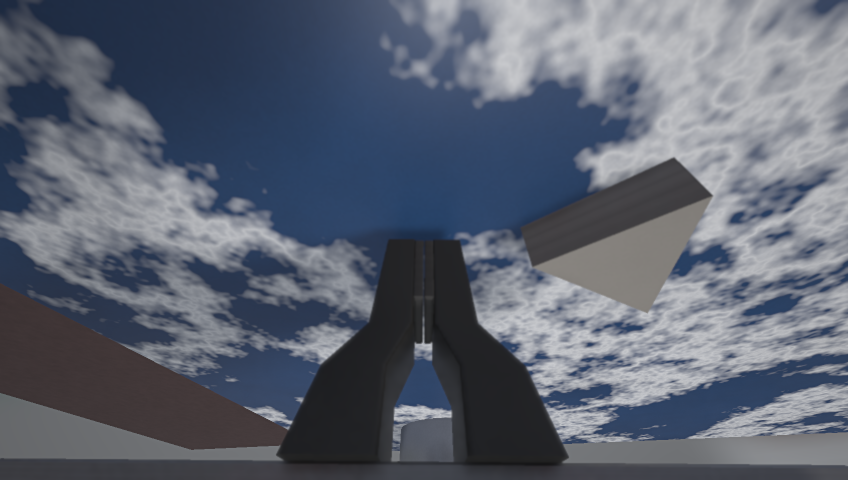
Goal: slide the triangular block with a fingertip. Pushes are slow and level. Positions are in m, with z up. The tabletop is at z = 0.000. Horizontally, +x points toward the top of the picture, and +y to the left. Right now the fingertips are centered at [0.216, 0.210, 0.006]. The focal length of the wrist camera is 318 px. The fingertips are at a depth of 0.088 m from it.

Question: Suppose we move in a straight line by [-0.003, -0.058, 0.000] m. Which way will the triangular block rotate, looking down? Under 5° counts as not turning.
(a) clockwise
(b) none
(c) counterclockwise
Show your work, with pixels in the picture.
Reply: The push goes from [423, 266] to [631, 273].
In the picture, it goes mostly right.
The center of mass is at [614, 245]. Projected to the push's height, it's at [612, 241].
The push's line passes below the center of mass.
Pushing right, below the center of mass, turns it counterclockwise.
Answer: c

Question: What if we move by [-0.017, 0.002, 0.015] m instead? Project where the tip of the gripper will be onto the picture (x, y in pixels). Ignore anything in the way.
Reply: [415, 345]
